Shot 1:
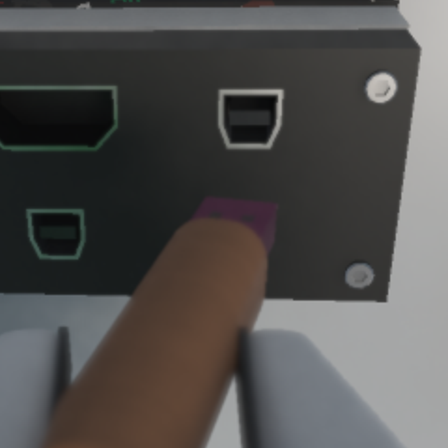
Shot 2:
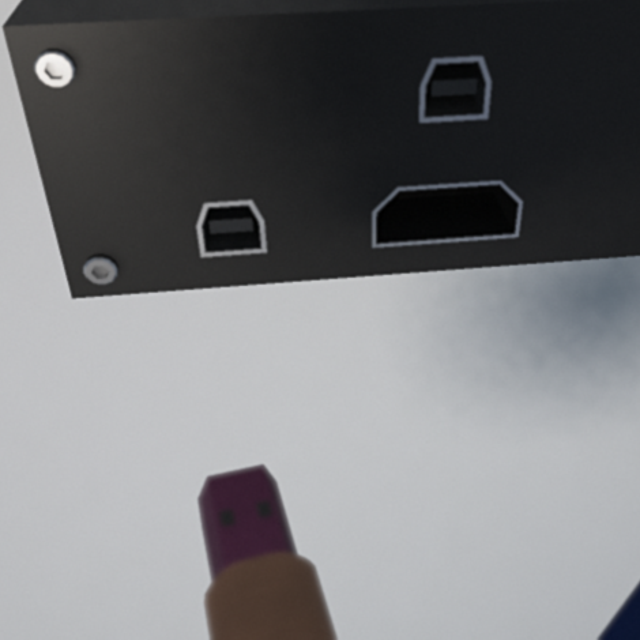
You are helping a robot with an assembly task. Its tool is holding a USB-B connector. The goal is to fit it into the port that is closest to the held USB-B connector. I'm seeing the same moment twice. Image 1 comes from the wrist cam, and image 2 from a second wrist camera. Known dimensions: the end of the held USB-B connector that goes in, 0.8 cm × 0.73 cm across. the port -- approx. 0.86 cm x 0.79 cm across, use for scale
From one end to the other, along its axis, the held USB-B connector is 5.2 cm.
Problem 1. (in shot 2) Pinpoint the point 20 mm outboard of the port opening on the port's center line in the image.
(230, 308)
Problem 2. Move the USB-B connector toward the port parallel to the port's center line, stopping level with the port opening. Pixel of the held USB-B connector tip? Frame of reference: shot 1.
(244, 113)
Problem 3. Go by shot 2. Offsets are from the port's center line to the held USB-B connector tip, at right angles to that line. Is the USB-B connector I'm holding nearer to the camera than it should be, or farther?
It's farther than it should be.
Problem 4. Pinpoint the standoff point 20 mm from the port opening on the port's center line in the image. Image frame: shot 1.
(249, 157)
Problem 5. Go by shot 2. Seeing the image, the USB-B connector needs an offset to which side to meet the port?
The left
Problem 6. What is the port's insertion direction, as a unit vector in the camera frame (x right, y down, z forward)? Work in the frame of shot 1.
[0.09, -0.55, 0.83]
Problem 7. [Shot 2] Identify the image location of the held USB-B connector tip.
(237, 493)
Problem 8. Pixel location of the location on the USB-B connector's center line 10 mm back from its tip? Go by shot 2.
(257, 576)
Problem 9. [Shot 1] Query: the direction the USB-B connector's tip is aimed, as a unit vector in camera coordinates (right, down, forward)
[0.27, -0.53, 0.81]
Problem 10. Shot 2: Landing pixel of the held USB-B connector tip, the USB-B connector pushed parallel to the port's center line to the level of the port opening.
(237, 233)
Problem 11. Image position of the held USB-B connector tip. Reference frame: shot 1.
(240, 230)
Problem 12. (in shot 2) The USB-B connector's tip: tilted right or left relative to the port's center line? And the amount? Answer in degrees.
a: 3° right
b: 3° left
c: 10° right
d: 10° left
d
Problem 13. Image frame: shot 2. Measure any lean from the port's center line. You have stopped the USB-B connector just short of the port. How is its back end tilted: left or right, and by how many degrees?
Right, 10°
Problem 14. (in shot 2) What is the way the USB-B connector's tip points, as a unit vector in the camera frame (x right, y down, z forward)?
[-0.29, -0.55, 0.78]
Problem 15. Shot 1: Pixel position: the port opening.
(249, 119)
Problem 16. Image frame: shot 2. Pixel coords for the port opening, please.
(231, 228)
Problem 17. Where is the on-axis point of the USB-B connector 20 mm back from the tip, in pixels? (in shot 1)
(200, 305)
